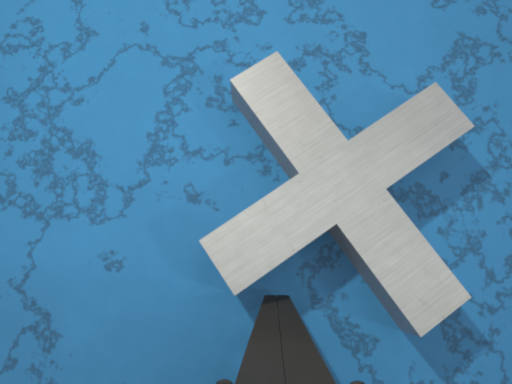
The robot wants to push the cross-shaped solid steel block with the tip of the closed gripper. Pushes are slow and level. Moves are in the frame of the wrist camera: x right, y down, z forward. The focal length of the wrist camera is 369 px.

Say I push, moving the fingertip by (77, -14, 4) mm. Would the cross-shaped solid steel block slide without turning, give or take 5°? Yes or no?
No
